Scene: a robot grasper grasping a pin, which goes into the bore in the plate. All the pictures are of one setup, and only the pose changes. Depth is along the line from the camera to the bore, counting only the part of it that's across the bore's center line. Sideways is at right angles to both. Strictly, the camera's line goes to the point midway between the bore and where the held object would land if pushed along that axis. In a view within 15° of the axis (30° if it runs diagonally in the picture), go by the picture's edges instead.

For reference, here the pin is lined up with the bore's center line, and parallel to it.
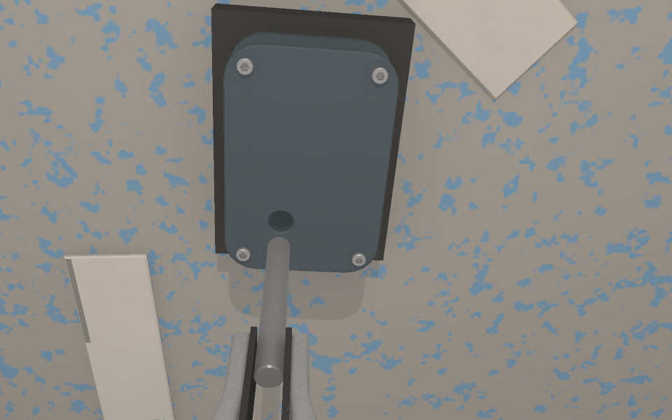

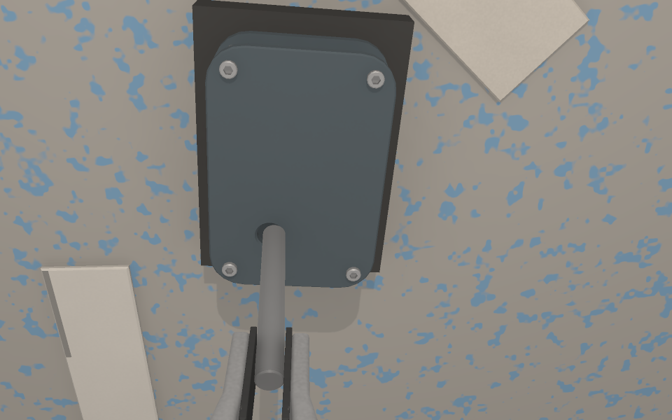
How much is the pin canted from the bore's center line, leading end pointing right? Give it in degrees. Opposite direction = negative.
-2
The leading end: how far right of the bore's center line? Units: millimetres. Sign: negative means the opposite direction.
1
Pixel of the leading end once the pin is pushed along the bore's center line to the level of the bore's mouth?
x=274, y=230

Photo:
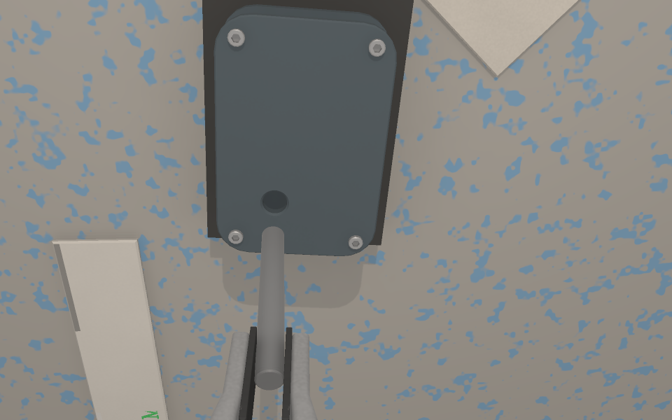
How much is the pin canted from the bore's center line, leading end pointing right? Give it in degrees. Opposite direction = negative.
-2
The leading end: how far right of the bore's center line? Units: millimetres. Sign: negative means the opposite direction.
0
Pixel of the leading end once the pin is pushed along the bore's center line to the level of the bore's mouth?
x=274, y=216

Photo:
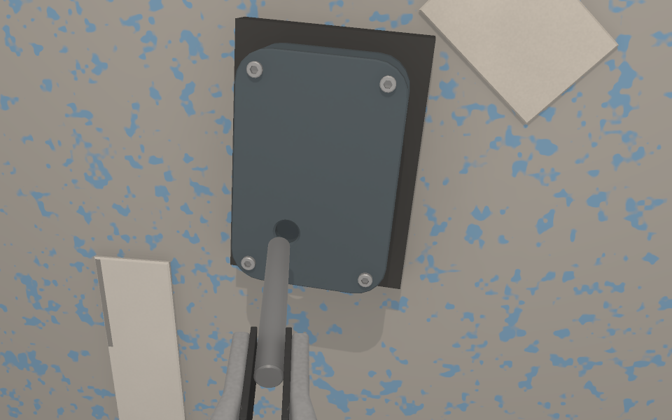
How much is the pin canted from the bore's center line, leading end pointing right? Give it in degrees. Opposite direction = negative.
-13
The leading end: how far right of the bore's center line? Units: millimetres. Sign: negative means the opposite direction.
0
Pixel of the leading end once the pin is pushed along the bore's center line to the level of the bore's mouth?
x=286, y=232

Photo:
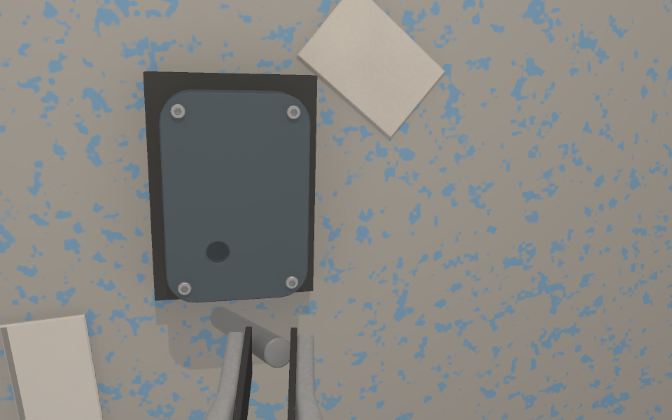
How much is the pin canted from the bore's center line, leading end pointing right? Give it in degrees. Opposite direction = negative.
-12
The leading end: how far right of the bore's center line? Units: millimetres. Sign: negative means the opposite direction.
-1
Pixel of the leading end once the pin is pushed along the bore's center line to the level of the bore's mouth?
x=216, y=277

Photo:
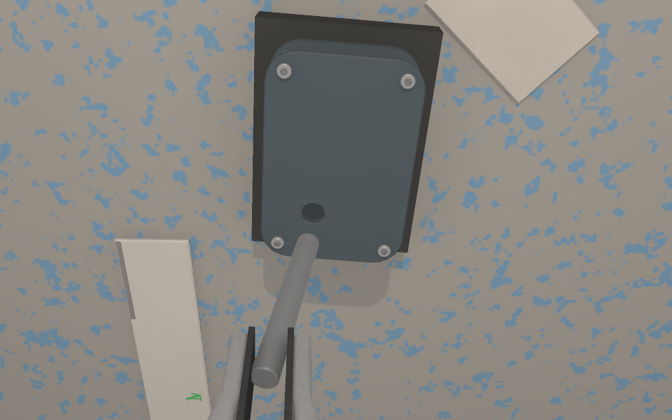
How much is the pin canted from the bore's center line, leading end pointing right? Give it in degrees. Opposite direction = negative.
6
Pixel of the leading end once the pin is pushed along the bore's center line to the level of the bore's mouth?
x=313, y=196
